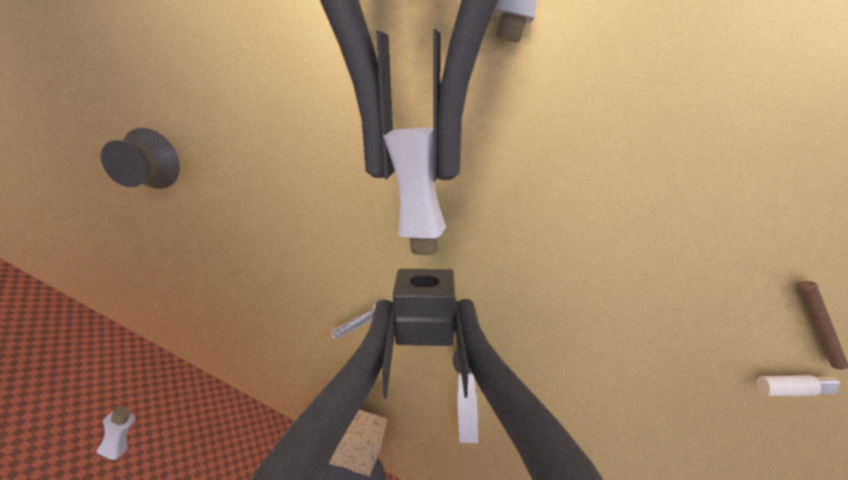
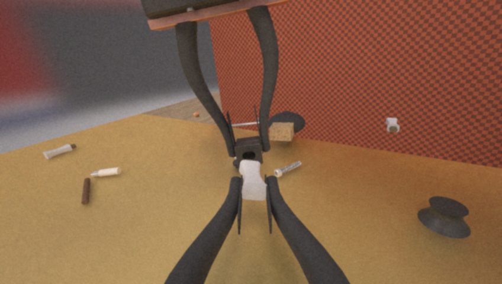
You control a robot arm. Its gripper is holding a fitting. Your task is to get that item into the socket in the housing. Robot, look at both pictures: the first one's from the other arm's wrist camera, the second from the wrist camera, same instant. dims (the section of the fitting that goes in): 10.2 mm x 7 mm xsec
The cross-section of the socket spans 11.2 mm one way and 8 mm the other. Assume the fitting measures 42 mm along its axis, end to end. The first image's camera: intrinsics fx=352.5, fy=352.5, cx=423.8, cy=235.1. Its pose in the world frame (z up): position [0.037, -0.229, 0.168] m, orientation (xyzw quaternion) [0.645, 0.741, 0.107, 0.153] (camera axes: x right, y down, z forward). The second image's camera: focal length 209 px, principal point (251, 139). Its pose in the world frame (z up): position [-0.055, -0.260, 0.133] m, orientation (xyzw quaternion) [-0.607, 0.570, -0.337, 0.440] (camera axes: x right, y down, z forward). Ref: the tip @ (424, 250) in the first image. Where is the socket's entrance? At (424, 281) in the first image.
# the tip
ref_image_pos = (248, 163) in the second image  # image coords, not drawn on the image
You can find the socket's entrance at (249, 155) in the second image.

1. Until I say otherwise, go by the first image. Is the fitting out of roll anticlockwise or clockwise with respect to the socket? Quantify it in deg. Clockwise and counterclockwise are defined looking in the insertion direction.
17° clockwise

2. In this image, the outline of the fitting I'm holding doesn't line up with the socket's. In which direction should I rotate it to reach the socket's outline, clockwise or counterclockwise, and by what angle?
Counterclockwise, 17°.

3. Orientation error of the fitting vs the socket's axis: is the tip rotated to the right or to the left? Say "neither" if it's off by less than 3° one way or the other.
right

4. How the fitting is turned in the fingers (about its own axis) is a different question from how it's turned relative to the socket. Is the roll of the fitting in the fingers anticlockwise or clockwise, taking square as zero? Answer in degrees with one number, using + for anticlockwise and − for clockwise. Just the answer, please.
-10

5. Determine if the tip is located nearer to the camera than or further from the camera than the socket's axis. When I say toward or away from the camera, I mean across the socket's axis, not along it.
further

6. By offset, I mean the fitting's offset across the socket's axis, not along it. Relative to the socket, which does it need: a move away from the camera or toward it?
toward

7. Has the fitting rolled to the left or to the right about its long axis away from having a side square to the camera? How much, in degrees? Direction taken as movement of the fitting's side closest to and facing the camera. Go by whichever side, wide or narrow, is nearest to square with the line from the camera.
22° left
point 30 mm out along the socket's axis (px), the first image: (423, 205)
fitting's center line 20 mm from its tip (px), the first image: (418, 198)
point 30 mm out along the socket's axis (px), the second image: (248, 172)
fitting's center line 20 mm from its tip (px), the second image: (251, 174)
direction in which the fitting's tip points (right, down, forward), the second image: [-0.09, -0.30, 0.95]
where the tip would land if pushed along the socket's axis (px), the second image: (249, 157)
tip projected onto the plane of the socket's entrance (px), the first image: (425, 279)
